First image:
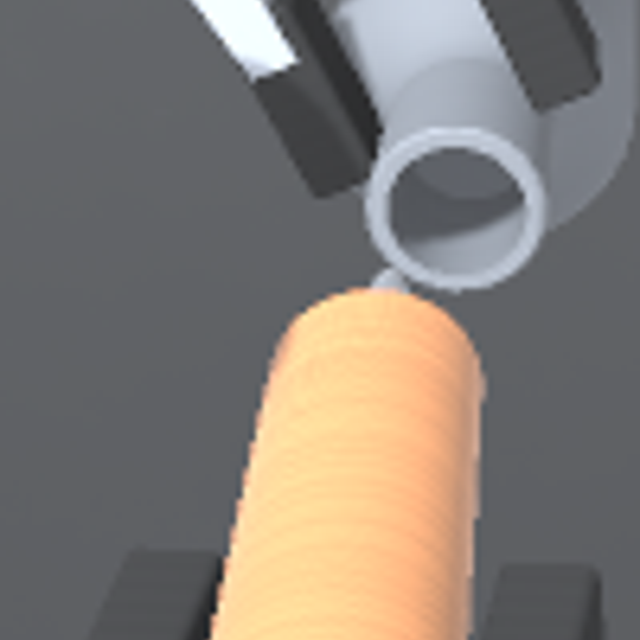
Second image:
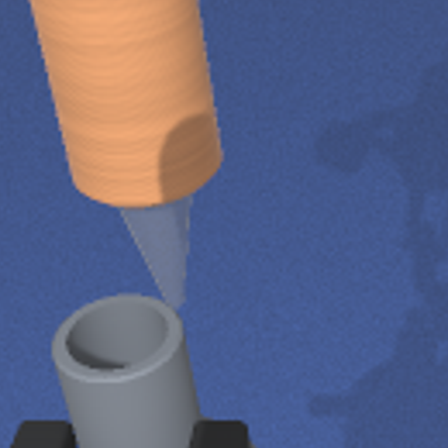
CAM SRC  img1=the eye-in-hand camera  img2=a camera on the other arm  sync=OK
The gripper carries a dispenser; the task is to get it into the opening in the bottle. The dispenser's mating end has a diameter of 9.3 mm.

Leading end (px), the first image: [391, 277]
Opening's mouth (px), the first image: [456, 212]
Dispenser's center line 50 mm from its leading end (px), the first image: [347, 600]
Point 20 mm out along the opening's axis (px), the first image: [439, 306]
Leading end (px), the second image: [175, 303]
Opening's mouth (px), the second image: [117, 334]
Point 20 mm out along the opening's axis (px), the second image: [83, 196]
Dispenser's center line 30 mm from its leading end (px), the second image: [130, 74]
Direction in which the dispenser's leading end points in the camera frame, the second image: [0.02, 0.80, 0.60]
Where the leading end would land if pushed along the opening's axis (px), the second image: [178, 321]
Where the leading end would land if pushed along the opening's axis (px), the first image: [394, 264]
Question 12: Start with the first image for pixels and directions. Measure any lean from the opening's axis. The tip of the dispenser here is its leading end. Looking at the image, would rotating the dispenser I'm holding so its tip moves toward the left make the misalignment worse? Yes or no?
Yes
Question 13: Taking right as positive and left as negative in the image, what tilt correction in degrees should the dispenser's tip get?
2.1°
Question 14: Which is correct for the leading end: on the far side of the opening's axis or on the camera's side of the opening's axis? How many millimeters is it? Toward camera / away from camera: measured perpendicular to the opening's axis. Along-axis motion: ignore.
Far side, 5.8 mm
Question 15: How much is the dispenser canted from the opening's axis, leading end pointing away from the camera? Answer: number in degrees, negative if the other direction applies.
-1.9
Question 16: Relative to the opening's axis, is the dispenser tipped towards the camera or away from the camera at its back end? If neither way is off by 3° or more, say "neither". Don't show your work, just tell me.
neither
